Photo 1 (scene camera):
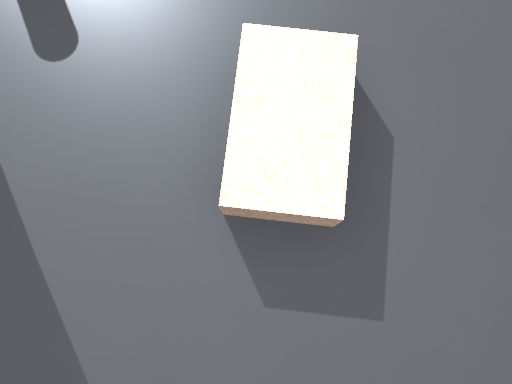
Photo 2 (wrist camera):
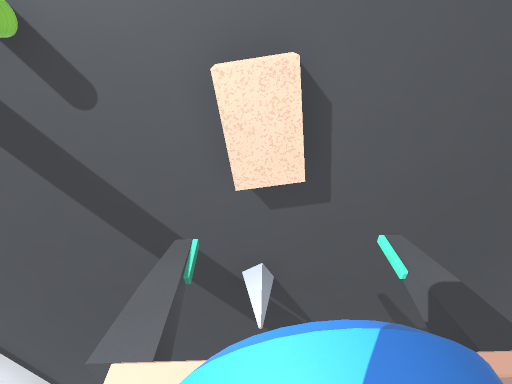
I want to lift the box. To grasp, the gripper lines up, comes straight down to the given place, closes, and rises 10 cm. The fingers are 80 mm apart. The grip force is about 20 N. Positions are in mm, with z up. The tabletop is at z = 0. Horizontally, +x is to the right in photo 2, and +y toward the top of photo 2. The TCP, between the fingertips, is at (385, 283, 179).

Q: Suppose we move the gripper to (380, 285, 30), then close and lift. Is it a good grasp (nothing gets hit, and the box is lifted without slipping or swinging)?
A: Yes
